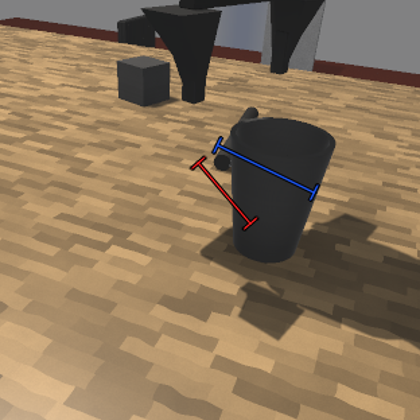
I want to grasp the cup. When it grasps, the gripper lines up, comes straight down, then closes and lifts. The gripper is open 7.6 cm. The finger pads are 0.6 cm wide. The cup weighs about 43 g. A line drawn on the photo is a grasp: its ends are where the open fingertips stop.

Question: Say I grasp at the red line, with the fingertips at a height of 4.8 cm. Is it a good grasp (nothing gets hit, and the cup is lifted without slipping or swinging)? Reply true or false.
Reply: false
